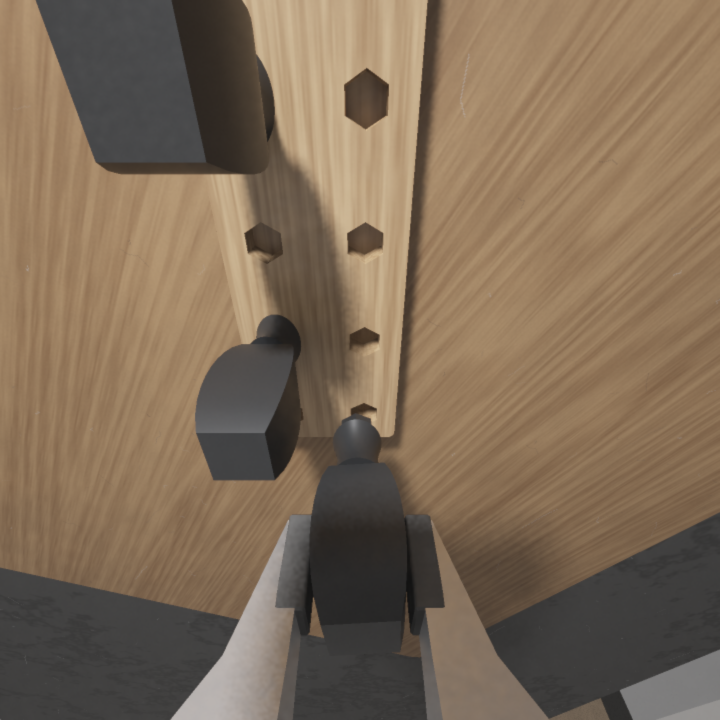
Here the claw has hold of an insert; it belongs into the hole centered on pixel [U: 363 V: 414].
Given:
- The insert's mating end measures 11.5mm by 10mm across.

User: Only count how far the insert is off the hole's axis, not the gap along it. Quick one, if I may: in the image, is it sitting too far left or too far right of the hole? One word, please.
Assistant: left
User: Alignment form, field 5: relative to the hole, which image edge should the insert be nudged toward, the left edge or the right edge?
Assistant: Right edge
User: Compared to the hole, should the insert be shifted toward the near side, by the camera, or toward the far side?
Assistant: Toward the far side, 13.6 mm.
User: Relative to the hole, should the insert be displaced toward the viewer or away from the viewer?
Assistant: Away from the viewer
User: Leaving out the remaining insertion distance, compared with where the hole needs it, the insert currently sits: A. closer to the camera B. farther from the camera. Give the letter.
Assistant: A
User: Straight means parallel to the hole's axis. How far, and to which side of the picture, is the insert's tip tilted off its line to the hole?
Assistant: 2° to the left
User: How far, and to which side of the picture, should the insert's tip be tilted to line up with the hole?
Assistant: 2° to the right
